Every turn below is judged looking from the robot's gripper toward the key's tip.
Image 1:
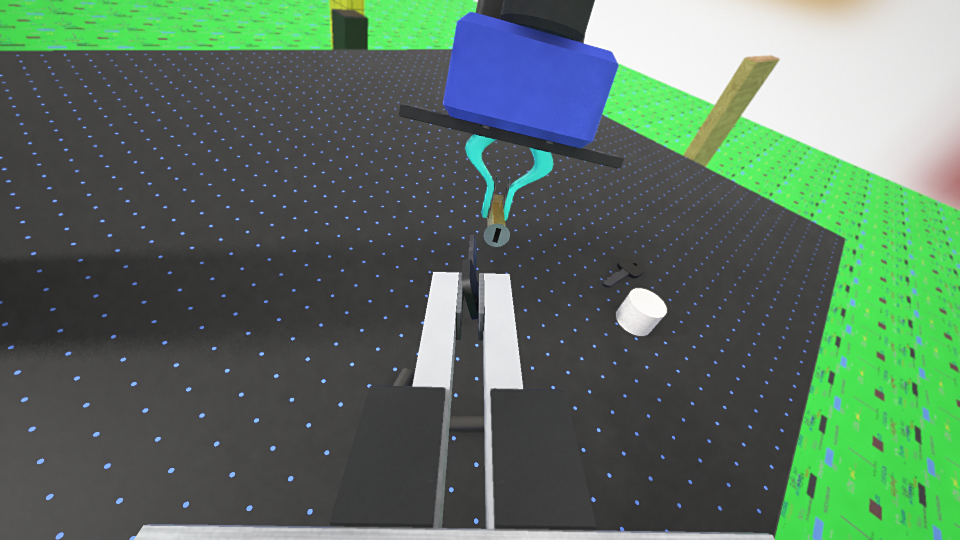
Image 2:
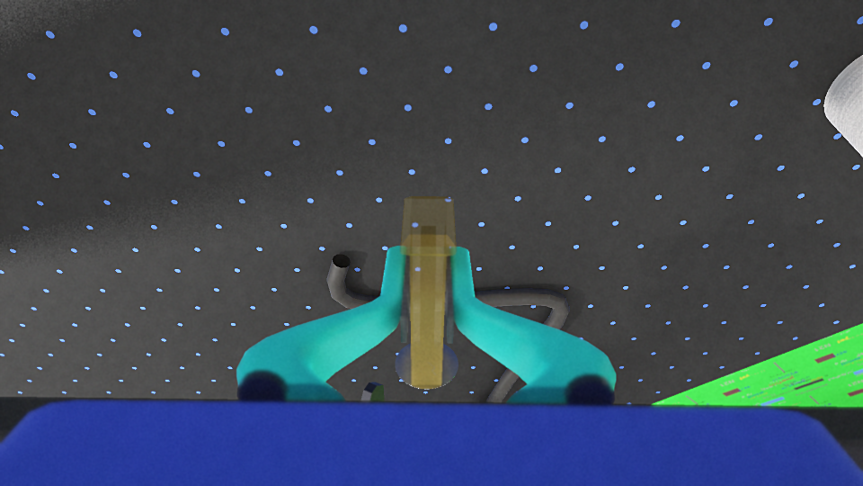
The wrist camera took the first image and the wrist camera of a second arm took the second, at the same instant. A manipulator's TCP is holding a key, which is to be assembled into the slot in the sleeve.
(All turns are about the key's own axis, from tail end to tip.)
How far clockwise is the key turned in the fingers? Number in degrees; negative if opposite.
-14
